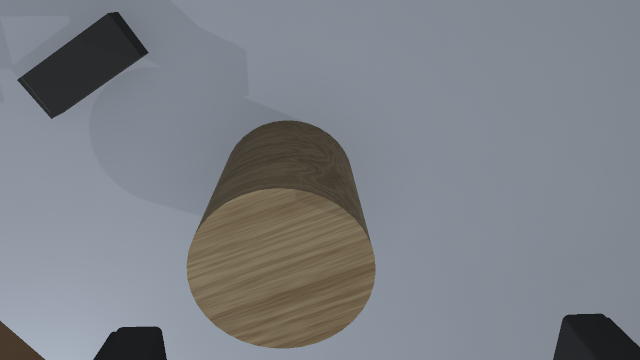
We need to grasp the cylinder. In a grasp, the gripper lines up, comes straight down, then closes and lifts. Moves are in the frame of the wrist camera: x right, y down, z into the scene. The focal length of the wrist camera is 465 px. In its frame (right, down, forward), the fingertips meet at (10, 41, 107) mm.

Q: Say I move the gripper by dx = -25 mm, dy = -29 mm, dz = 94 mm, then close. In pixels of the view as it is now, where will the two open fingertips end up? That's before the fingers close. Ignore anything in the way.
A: (182, 210) and (388, 205)

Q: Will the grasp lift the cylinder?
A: Yes.
